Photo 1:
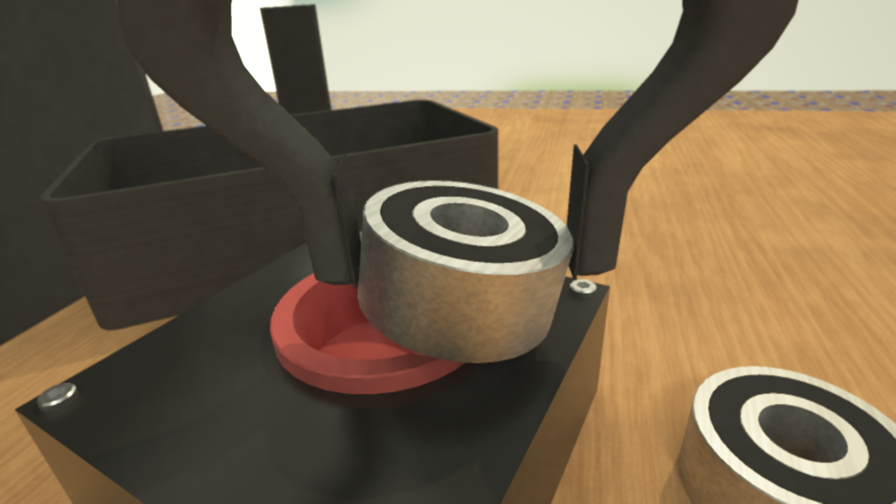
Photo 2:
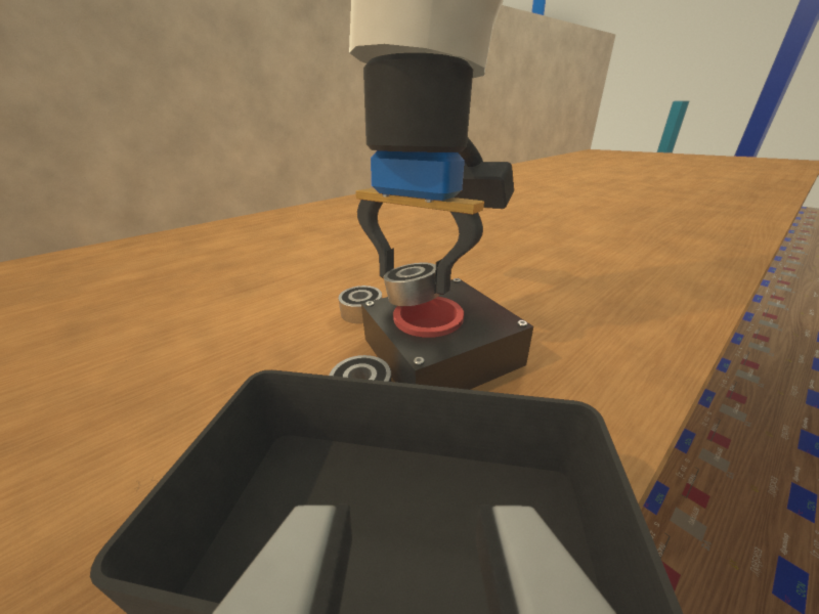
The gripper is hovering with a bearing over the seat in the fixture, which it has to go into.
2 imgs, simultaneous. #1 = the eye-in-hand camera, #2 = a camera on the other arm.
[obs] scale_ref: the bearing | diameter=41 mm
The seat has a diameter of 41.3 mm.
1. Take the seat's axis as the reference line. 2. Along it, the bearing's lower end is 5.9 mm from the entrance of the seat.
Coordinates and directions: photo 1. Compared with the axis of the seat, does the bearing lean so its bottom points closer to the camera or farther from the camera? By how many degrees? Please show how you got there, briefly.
Bottom at x=455, y=297
10 mm back along its center line: x=462, y=256
If it were straight, that would be at x=453, y=256
The difference has a component of 0.6 px closer to the camera
At about 2.35 px/mm, that's 0.6 / 2.35 = 0.3 mm
Its back end leans asin(0.3 / 10) = 2° that way, so its bottom points farther from the camera
So: Farther, 2°

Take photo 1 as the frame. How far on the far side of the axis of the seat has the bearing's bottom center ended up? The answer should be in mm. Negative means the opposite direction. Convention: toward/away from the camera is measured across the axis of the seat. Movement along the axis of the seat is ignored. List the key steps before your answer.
Photo 1: bottom at x=455, y=297, seat at x=382, y=301
Photo 2: bottom at x=414, y=294, seat at x=428, y=312
Let g be the gap along the axis, d the offset away from photo 1's camera, and s the offset to the right in photo 1
s ≈ 16.2 mm
In photo 1 it looks -1.3 mm out along the axis: 0.84 g + 0.54 d - 0.04 s = -1.3
In photo 2 it looks 13.5 mm out along the axis: 0.86 g - 0.47 d + 0.21 s = 13.5
Solving: g = 6.0 mm, d = -10.5 mm
So: -10.5

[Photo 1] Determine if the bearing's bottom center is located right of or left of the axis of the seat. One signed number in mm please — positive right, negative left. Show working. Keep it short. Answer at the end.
Bottom at x=455, y=297, seat at x=382, y=301
Gap along the axis ≈ 5.9 mm
Pushed straight in, it lands at x=456, y=320
Its miss has a component of 71.5 px right
Scale that way ≈ 4.42 px/mm
Offset = 71.5 / 4.42 = 16.2 mm
So: 16.2

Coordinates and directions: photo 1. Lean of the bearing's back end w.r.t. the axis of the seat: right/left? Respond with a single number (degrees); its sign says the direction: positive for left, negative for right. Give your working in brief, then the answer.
Bottom at x=455, y=297
10 mm back along its center line: x=462, y=256
If it were straight, that would be at x=453, y=256
The difference has a component of 9.1 px right
At about 4.9 px/mm, that's 9.1 / 4.9 = 1.9 mm
Its back end leans asin(1.9 / 10) = 11° that way, so its bottom points left
So: -11
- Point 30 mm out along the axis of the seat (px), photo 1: x=367, y=180
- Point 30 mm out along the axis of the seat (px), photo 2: x=428, y=274
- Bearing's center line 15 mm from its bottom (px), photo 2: x=411, y=276
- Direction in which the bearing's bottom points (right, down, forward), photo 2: [0.18, 0.90, 0.40]
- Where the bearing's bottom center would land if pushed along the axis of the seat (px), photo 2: x=414, y=301
